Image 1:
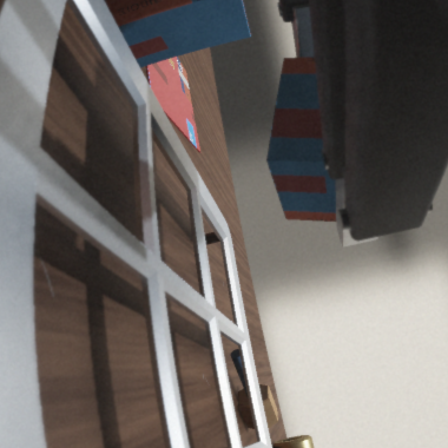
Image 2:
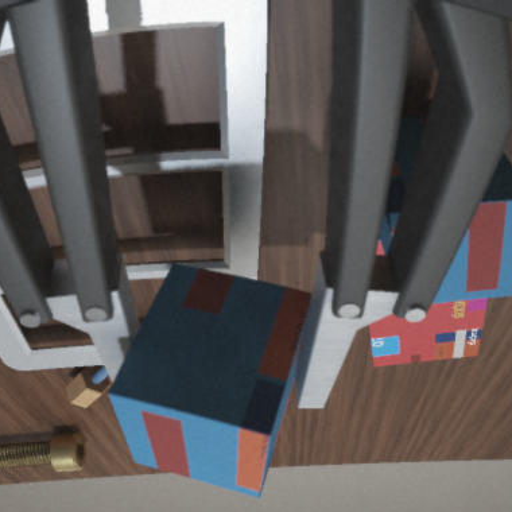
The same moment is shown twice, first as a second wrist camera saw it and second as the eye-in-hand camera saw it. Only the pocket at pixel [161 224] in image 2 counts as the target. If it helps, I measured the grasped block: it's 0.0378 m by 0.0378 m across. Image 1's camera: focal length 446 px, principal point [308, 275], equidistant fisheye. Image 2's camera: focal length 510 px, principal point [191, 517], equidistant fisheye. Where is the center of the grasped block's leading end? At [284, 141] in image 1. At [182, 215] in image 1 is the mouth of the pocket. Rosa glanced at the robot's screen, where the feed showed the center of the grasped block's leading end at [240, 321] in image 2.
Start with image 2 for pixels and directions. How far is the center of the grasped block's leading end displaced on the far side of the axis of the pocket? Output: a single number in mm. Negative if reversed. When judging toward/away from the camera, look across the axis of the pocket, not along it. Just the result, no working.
10

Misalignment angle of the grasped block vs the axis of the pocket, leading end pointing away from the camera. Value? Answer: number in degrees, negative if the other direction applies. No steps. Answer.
0

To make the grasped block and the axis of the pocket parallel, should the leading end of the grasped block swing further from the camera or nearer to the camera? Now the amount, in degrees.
0°

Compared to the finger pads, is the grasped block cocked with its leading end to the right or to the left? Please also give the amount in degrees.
Right, 18°

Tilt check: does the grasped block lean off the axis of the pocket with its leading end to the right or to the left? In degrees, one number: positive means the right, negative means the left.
18

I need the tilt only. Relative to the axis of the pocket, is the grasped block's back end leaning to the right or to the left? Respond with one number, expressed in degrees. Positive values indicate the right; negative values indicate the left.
-18
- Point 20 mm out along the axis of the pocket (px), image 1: [251, 197]
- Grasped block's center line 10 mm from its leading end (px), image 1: [315, 142]
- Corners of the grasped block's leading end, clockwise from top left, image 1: [283, 57], [297, 128], [285, 219], [266, 160]
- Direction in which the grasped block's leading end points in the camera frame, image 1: [-0.99, -0.06, 0.11]
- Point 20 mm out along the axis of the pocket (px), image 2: [157, 267]
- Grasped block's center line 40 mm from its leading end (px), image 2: [196, 437]
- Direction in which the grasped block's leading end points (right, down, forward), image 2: [0.32, -0.90, 0.28]
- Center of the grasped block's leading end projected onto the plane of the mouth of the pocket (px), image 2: [236, 246]
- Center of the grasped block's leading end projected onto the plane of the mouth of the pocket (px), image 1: [186, 166]

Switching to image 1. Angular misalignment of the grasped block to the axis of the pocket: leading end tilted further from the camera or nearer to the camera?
Further

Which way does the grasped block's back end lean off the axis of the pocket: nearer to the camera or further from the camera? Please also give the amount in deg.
Nearer, 11°
